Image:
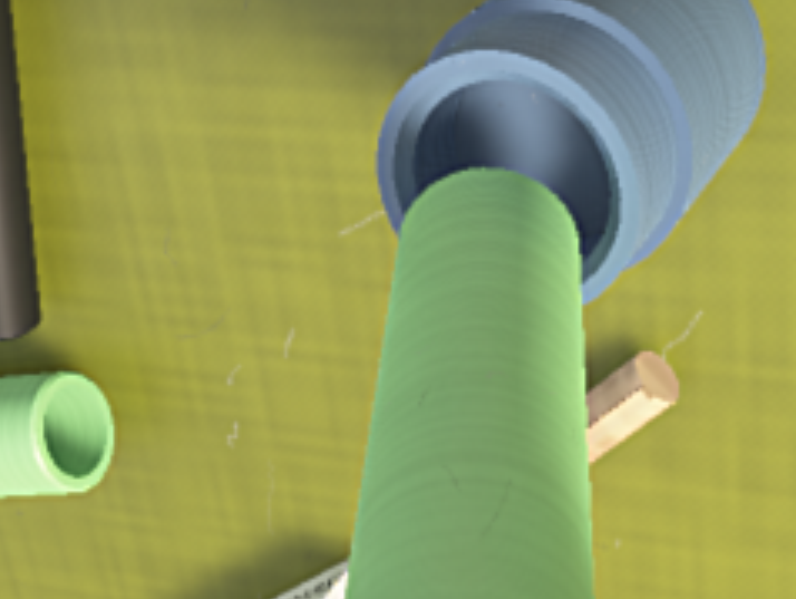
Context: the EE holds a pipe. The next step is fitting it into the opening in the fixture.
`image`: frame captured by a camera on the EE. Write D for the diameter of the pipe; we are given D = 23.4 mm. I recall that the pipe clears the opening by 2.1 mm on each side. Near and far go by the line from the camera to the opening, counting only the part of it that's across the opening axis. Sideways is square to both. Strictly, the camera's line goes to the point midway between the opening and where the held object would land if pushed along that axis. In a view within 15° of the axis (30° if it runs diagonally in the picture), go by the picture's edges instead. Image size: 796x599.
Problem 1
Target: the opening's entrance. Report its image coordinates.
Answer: (504, 189)
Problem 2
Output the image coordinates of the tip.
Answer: (488, 252)
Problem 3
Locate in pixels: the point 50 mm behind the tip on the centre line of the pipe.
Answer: (477, 464)
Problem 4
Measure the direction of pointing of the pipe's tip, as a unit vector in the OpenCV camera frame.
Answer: [0.00, -0.56, 0.83]
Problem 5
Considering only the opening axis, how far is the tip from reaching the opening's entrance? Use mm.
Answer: 4.4 mm
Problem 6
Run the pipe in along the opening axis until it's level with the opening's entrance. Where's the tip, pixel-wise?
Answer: (501, 239)
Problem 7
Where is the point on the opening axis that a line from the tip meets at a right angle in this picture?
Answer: (491, 202)
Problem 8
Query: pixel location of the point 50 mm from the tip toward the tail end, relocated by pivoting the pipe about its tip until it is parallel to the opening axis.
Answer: (308, 443)
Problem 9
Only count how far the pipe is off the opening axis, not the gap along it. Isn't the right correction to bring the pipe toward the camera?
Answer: Yes
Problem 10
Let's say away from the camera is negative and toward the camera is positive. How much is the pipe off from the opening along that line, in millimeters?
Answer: -5.7 mm
